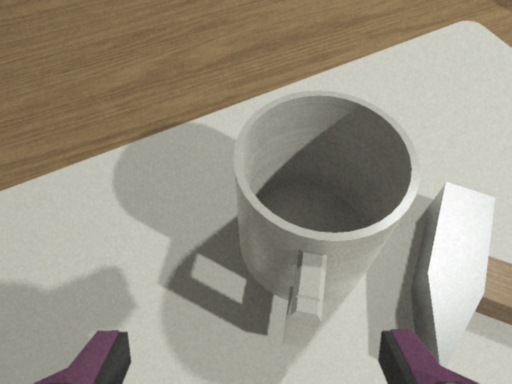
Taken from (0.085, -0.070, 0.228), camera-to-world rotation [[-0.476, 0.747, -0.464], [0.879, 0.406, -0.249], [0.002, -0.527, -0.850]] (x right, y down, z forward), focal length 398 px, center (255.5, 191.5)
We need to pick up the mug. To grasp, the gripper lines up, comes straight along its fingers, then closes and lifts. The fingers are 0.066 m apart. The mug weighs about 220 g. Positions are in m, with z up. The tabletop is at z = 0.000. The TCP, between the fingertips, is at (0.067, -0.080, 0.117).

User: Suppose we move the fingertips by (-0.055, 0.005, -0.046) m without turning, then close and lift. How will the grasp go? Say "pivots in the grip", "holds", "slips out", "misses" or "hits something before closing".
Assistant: holds

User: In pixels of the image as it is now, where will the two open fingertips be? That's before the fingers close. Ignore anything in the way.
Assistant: (249, 253) and (405, 253)

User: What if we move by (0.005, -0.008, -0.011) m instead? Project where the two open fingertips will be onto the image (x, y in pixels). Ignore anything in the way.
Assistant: (107, 354) and (336, 353)

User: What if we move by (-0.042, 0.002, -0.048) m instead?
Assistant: (227, 277) and (385, 277)

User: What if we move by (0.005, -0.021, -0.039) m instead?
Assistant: (103, 352) and (289, 352)

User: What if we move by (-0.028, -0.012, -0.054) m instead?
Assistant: (182, 294) and (339, 294)

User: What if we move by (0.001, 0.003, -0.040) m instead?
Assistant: (166, 376) and (356, 375)

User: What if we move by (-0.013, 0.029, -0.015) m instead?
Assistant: (248, 365) and (474, 364)
